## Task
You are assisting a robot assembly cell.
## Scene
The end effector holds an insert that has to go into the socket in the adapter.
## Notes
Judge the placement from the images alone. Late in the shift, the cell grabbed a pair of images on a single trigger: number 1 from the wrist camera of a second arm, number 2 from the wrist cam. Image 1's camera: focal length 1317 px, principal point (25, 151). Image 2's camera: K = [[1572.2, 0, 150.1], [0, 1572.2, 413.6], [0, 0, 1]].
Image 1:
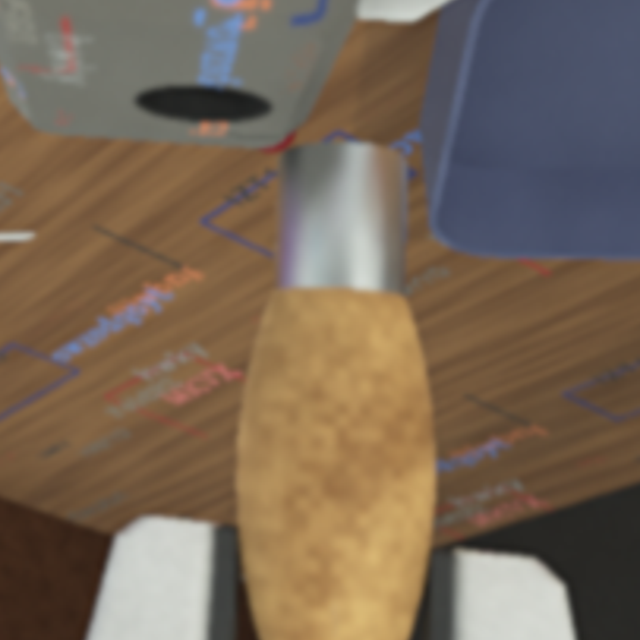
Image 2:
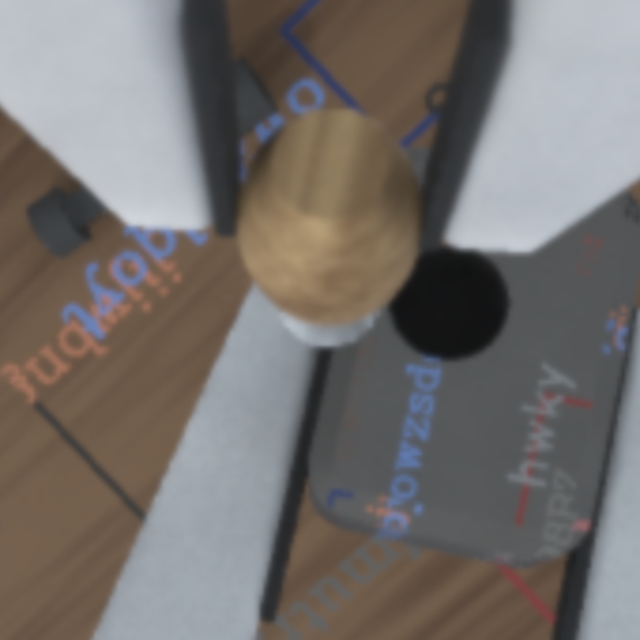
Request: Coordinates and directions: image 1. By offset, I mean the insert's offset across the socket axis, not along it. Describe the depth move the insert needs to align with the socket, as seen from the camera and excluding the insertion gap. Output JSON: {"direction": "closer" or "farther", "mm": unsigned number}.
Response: {"direction": "farther", "mm": 1.7}

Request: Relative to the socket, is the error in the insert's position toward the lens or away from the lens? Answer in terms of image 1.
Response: Toward the lens

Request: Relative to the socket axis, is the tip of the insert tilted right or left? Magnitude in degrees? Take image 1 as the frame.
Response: Left, 1°
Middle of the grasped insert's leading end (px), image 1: (341, 157)
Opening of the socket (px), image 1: (202, 104)
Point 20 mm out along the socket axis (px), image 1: (186, 365)
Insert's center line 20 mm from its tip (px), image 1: (335, 432)
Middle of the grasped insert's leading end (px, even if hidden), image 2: (328, 296)
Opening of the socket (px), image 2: (448, 302)
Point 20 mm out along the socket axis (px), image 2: (471, 242)
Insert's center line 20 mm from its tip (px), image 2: (329, 233)
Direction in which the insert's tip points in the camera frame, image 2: [0.11, 0.16, 0.98]
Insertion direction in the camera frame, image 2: [0.10, 0.16, 0.98]
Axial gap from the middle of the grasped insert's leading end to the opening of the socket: 4.1 mm
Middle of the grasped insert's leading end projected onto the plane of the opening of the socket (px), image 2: (328, 306)
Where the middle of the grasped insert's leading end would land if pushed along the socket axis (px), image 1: (343, 104)
